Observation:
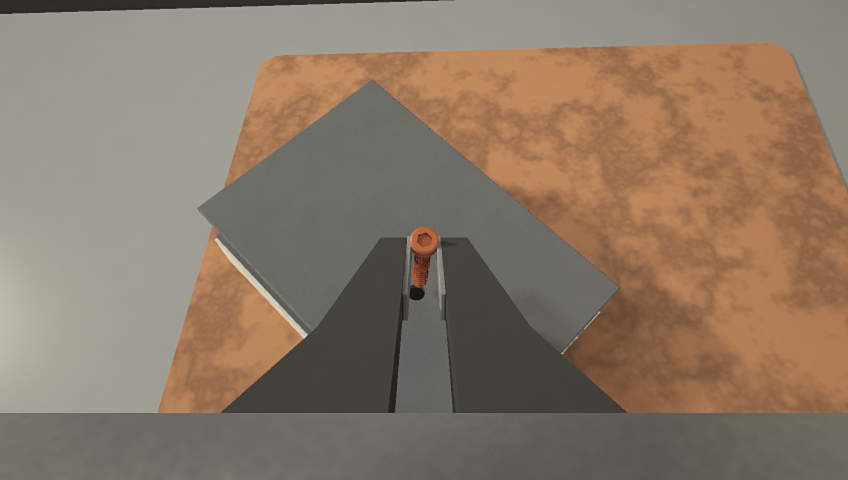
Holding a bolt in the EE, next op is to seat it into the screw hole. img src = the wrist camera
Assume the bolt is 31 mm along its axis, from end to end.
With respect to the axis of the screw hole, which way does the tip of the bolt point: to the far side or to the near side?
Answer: far side
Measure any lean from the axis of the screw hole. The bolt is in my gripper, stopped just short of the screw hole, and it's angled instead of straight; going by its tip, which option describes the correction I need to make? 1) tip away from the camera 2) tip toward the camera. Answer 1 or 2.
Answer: 2
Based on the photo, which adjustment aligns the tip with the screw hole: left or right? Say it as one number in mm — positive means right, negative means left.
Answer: -1
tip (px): (419, 280)
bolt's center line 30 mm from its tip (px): (424, 240)
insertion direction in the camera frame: [-0.03, 0.42, 0.90]
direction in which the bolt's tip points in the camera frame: [-0.04, 0.35, 0.94]
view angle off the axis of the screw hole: 20°
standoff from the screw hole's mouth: 8 mm
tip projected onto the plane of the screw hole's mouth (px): (419, 291)
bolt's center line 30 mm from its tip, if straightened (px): (423, 230)
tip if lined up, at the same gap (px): (417, 281)
